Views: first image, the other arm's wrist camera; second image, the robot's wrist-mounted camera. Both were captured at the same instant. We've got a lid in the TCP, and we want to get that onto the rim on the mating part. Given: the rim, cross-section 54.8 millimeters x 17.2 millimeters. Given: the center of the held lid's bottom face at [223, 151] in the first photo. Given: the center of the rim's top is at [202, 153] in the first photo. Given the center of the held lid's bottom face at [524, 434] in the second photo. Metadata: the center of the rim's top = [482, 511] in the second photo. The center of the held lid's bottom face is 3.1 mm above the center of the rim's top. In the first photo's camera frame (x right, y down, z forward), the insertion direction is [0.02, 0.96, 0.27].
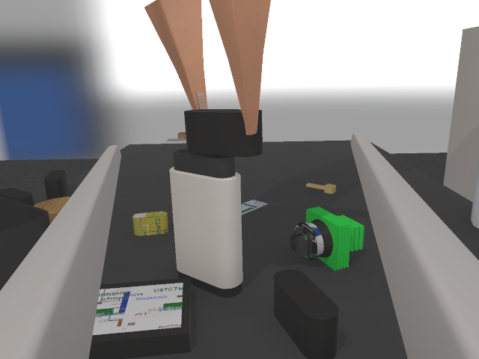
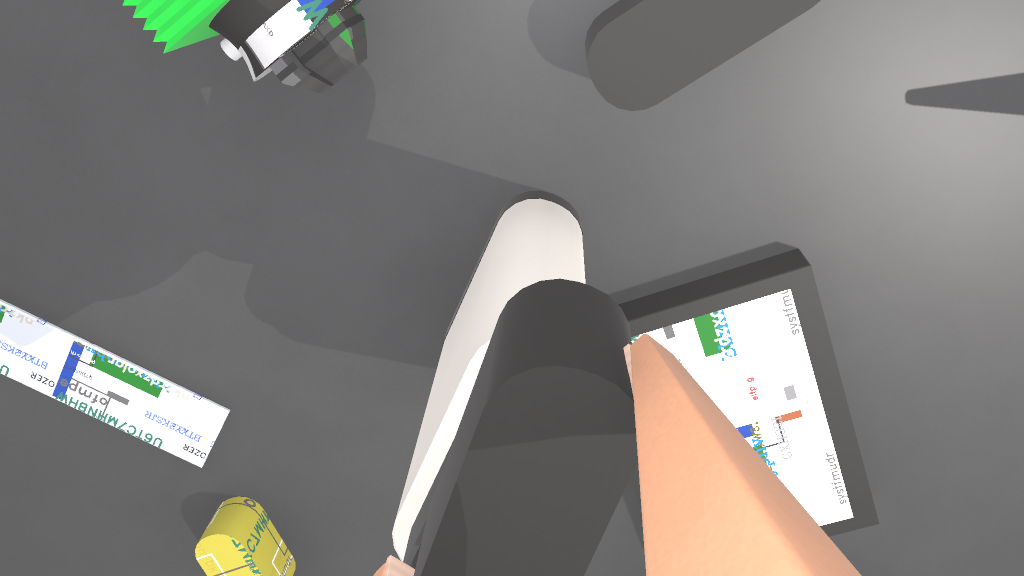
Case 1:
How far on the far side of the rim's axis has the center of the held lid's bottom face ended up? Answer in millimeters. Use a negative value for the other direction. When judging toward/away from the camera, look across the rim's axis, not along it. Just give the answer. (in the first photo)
-13

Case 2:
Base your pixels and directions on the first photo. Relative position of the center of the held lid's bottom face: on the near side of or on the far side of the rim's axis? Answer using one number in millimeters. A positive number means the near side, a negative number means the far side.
13

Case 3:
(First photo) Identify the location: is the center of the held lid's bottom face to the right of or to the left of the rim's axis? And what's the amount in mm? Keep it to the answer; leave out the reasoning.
15 mm right

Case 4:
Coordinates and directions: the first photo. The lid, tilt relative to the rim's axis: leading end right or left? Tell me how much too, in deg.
1 deg right

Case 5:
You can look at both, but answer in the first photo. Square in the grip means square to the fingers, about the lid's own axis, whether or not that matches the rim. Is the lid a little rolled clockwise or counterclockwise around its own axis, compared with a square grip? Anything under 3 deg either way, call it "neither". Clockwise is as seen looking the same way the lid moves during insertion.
Counterclockwise

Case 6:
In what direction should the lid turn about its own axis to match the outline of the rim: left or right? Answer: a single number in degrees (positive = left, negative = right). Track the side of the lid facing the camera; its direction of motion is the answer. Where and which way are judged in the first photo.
5

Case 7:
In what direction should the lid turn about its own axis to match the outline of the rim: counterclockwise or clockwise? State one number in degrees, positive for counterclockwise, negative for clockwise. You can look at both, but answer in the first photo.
-5

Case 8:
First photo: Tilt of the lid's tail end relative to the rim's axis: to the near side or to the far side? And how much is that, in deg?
1 deg to the far side

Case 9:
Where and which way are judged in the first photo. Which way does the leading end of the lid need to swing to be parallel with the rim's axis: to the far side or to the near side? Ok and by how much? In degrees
1 deg to the far side

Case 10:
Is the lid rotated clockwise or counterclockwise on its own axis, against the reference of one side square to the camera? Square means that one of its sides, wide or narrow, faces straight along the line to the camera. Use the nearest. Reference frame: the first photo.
Clockwise
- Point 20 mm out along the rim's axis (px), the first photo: [201, 126]
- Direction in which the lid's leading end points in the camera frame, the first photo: [0.04, 0.97, 0.26]
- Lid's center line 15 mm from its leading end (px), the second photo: [519, 487]
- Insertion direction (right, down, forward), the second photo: [0.05, -0.38, 0.92]
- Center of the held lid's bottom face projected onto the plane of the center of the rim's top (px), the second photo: [524, 424]
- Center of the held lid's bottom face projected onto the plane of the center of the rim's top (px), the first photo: [223, 156]
